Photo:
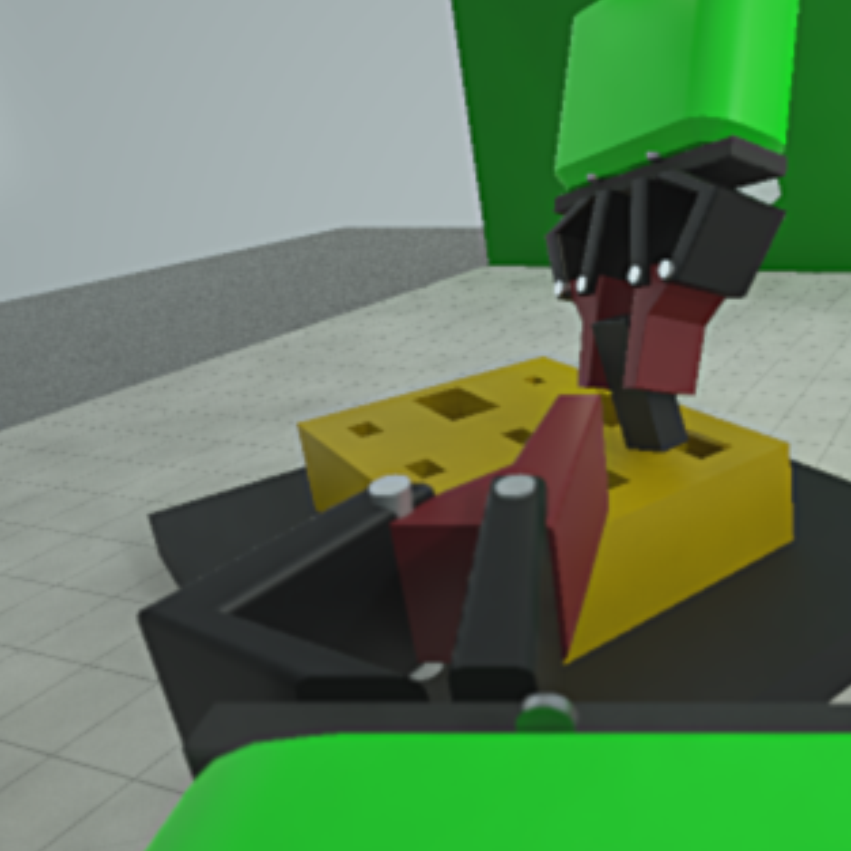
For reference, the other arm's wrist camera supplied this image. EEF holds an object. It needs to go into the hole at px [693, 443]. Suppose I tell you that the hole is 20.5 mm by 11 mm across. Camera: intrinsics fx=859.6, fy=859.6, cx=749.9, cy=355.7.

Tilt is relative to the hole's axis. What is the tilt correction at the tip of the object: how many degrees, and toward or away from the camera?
8° away from the camera

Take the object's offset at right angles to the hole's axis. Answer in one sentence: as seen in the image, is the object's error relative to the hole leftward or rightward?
Its error is leftward.

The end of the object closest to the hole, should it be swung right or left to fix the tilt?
It should be swung left.

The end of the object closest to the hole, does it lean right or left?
It leans right.

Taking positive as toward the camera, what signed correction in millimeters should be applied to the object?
-6 mm

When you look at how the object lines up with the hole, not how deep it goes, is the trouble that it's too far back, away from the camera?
No

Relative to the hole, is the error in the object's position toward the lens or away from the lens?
Toward the lens
